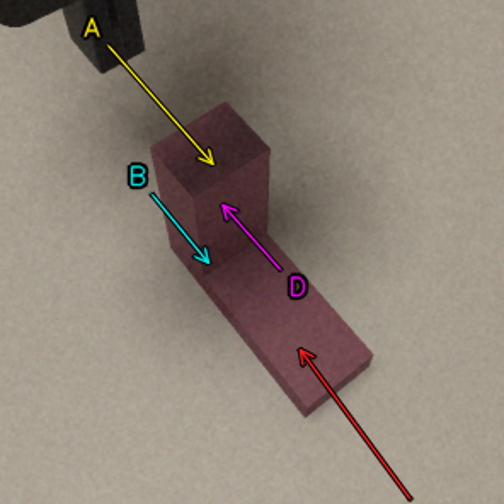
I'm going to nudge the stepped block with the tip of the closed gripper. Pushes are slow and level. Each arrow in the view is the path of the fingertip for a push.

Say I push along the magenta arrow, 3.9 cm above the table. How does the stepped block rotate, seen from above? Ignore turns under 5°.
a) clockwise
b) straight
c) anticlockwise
b
